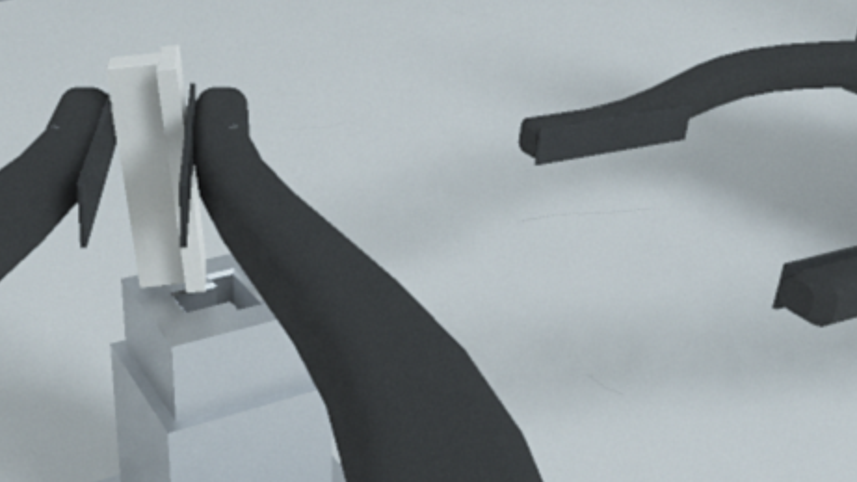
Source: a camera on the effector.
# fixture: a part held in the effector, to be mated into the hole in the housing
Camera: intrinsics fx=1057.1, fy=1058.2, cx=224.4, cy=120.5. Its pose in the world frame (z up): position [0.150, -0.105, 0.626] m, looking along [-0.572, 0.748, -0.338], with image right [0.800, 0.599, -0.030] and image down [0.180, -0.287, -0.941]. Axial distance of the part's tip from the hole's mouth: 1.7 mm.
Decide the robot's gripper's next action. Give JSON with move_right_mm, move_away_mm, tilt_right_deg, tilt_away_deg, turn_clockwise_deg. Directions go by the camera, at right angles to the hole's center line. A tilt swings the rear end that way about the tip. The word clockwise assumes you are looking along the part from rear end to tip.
{"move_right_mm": 6.1, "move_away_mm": -2.6, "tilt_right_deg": 4, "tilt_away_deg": 3, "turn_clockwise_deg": -24}
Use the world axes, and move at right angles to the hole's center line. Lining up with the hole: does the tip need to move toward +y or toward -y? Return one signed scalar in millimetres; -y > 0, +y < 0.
-2
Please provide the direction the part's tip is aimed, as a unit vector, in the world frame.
[0.03, 0.08, -1.00]
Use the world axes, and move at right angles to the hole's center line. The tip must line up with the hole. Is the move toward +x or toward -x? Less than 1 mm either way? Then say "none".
+x
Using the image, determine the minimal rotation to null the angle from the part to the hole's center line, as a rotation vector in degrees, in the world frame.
[-5, 2, 0]
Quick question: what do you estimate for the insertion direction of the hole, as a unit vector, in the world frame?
[0.00, 0.00, -1.00]
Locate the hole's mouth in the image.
(214, 293)
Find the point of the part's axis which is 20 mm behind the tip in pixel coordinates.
(156, 159)
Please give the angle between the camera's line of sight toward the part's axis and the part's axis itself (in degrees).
60
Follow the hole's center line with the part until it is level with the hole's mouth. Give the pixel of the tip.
(174, 287)
